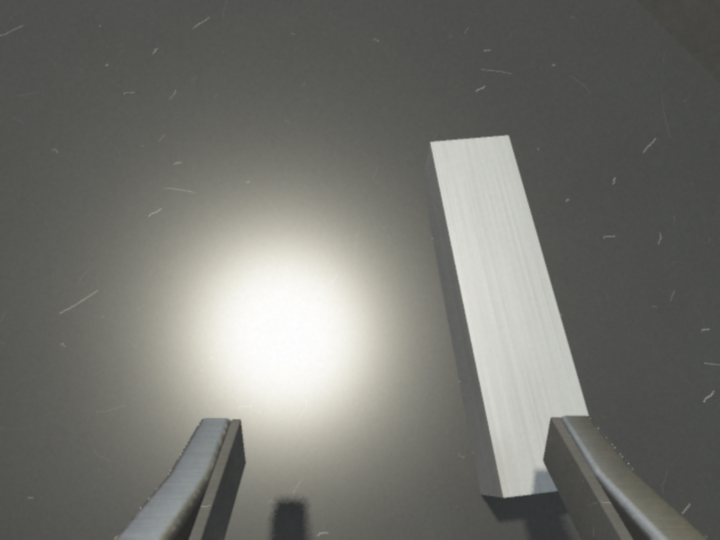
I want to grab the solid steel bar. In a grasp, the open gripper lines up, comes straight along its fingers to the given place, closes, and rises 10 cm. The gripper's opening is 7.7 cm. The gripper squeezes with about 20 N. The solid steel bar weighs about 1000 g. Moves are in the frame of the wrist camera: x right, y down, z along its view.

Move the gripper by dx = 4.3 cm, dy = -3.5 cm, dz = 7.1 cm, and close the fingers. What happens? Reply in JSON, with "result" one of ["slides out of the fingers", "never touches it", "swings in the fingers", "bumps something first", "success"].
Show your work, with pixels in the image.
Open fingertips: (392, 291) and (583, 290)
Their height above the table: 1.2 cm
Way in: clear.
The fingers overlap it by 3.2 cm from their tips.
Width at the pads: 3.5 cm
Once gripped, the pads press on it about 5° from head-on.
Weight: about 1000 g
Center of mass: (495, 301)
The pads can hold that.
Answer: {"result": "success"}
